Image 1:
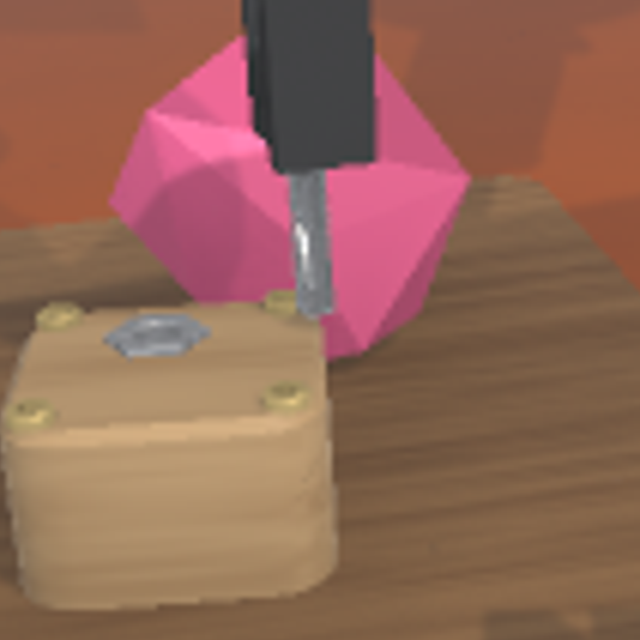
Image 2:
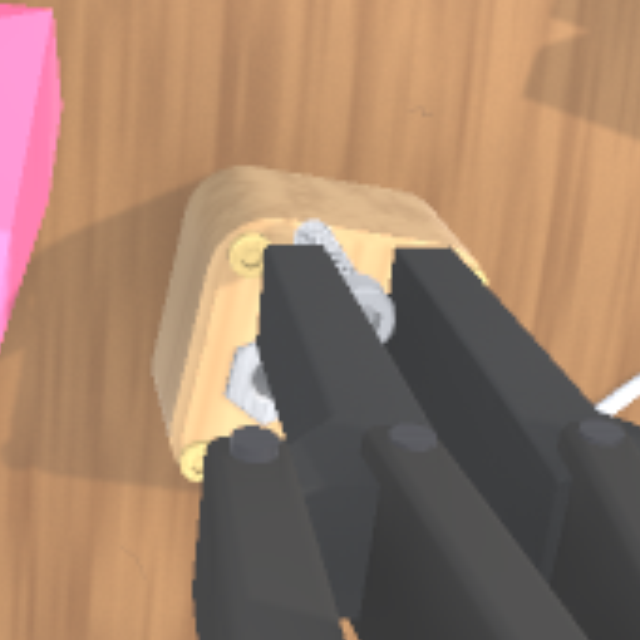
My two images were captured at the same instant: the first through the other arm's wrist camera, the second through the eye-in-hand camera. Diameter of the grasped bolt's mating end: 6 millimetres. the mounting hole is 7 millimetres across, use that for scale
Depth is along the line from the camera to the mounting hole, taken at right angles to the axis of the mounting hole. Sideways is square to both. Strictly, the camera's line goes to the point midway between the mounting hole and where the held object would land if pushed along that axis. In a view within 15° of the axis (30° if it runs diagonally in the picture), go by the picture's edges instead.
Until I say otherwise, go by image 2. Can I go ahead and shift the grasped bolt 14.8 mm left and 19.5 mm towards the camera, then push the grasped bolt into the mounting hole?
Not yet. That move goes the wrong way. Move the grasped bolt 14.8 mm left and 19.5 mm away from the camera. Then slide it straight in.
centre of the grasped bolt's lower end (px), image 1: (316, 309)
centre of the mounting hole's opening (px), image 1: (156, 330)
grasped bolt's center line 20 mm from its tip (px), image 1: (307, 184)
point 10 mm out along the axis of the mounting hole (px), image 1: (149, 269)
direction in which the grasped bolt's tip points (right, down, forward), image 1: [0.05, 0.91, 0.41]
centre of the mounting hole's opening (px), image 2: (274, 380)
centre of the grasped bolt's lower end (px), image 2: (312, 237)
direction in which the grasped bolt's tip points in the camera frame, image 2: [0.01, -0.37, 0.93]
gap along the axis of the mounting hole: 1.6 mm
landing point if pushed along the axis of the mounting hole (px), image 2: (310, 234)
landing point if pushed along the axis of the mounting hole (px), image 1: (316, 319)
